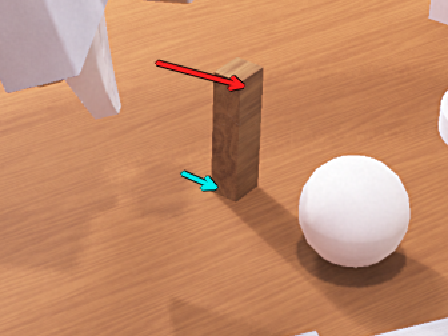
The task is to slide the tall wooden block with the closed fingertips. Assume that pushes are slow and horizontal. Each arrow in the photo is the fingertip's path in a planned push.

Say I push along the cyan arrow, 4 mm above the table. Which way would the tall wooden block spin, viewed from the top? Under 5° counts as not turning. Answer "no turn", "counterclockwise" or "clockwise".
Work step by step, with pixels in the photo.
The push goes from [183, 173] to [214, 187].
In the photo, it goes mostly right.
The center of mass is at [236, 130]. Projected to the push's height, it's at [234, 183].
The push's line passes below the center of mass.
Pushing right, below the center of mass, turns it counterclockwise.
Answer: counterclockwise
